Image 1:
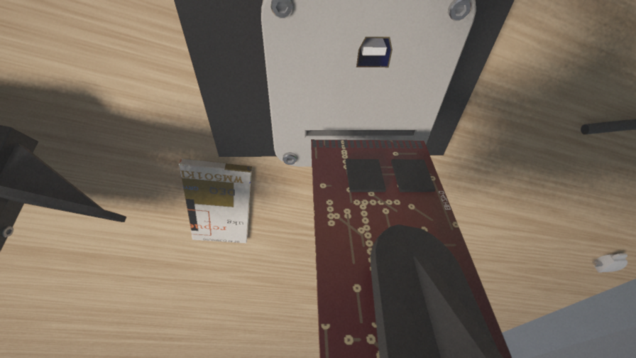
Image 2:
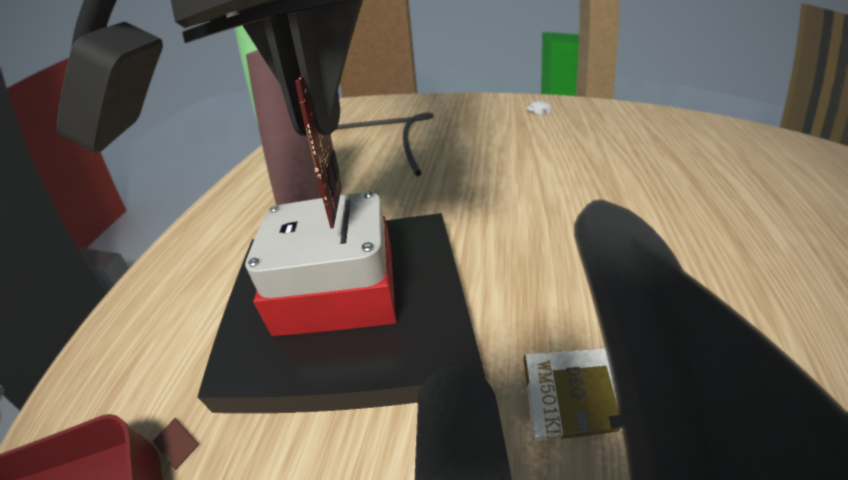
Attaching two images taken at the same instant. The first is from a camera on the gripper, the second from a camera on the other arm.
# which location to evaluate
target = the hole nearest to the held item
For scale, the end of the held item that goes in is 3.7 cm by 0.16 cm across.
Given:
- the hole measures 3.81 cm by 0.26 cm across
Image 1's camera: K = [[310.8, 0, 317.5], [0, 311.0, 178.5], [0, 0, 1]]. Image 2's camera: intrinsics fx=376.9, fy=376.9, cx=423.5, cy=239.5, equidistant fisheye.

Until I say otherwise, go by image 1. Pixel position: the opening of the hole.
(361, 133)
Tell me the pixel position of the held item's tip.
(367, 141)
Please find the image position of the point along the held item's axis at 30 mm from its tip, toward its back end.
(384, 217)
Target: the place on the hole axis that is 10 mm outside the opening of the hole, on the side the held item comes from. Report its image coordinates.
(365, 153)
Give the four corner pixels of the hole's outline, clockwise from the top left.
(306, 131), (415, 130), (413, 136), (306, 136)
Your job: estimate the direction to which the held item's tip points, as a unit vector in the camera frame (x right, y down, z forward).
[-0.04, -0.75, 0.67]
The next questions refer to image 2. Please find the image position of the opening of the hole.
(345, 219)
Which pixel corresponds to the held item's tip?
(336, 206)
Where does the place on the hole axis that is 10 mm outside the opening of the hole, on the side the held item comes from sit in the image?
(341, 201)
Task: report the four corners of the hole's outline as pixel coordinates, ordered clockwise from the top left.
(345, 199), (350, 199), (346, 242), (340, 243)
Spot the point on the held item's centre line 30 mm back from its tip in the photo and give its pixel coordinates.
(323, 147)
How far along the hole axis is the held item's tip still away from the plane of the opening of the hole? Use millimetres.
7 mm
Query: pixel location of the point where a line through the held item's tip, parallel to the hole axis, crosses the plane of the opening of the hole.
(339, 219)
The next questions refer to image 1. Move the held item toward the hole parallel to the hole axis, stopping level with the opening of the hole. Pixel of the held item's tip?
(364, 127)
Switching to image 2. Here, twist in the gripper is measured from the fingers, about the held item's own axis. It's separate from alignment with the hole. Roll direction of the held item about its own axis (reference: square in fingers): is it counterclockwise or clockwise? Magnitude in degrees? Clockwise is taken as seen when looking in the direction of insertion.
counterclockwise, 17°
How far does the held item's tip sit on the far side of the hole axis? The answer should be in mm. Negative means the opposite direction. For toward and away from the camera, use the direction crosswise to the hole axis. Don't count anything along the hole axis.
+1
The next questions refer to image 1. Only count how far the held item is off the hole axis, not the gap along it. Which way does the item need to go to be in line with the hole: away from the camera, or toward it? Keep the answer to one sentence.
It needs to go away from the camera.
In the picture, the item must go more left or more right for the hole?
More left
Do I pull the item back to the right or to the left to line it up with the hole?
left
